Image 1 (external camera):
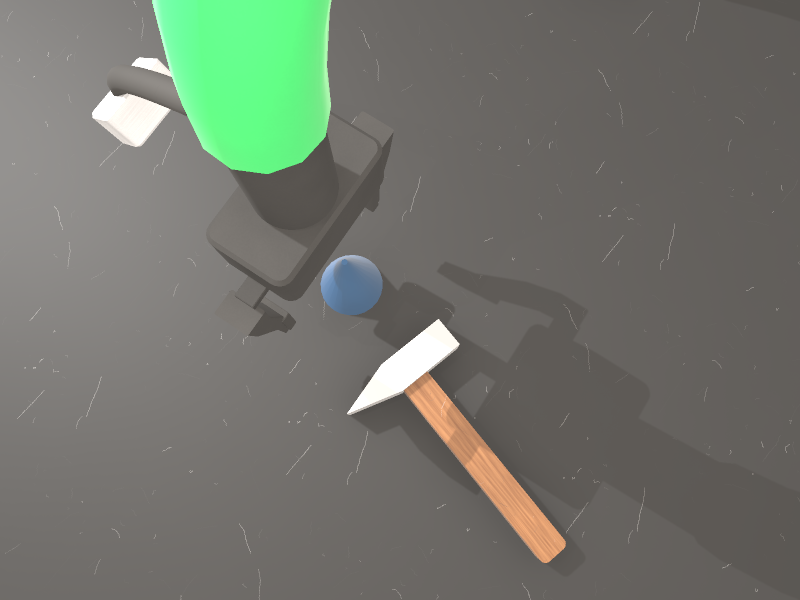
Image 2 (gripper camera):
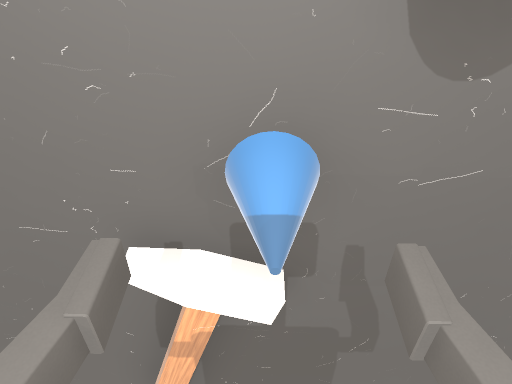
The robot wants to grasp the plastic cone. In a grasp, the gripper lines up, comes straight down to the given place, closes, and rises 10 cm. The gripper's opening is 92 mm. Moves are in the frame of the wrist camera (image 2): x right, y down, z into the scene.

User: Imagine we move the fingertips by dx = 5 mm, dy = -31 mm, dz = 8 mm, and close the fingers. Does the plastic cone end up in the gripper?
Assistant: No
